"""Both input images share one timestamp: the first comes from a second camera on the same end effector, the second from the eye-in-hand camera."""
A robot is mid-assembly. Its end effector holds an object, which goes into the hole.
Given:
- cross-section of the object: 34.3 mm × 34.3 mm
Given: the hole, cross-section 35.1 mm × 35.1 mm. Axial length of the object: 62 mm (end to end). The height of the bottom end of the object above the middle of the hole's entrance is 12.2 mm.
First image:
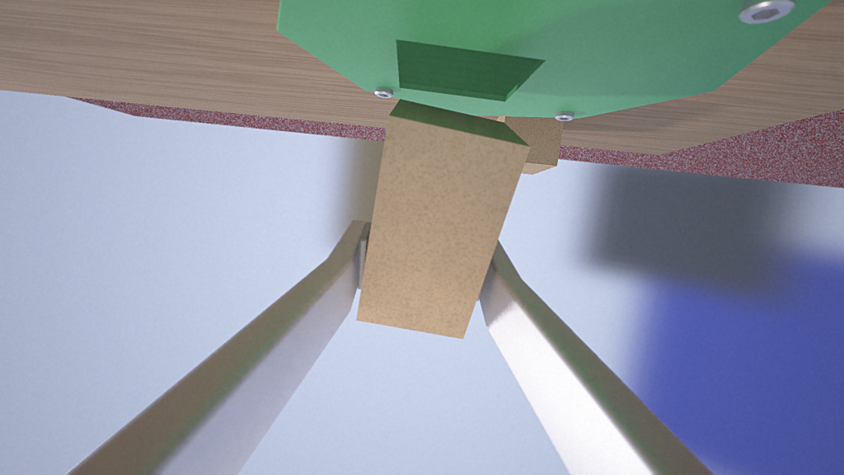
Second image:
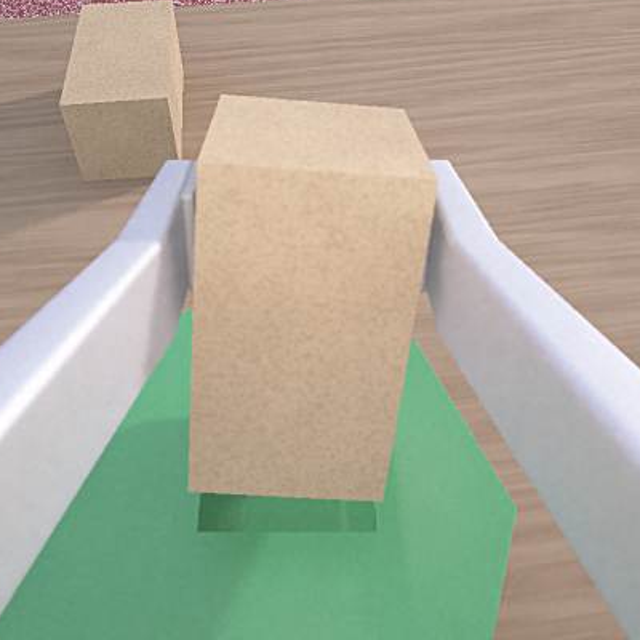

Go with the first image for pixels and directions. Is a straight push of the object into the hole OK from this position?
No. Tilt the object's rear end 7.2 deg right and 21.1 deg toward the camera, pivoting on its tip. Move the object 1.9 mm away from the camera. Then push it straight in.
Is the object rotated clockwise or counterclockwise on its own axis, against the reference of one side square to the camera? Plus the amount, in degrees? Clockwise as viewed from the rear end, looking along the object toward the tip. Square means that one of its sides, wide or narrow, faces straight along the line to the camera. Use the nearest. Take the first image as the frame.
5.8 deg clockwise
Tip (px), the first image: [456, 119]
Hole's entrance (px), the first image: [460, 76]
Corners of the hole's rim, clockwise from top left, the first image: [395, 39], [546, 60], [505, 101], [399, 87]
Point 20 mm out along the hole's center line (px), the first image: [451, 148]
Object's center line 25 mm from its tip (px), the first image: [435, 201]
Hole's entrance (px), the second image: [288, 444]
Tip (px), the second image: [287, 426]
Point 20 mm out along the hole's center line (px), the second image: [286, 398]
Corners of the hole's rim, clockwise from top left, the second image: [213, 370], [365, 370], [376, 532], [196, 531]
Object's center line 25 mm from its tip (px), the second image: [297, 321]
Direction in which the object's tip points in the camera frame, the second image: [-0.09, 0.92, 0.39]
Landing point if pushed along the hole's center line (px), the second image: [288, 453]
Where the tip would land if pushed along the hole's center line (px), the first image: [461, 73]
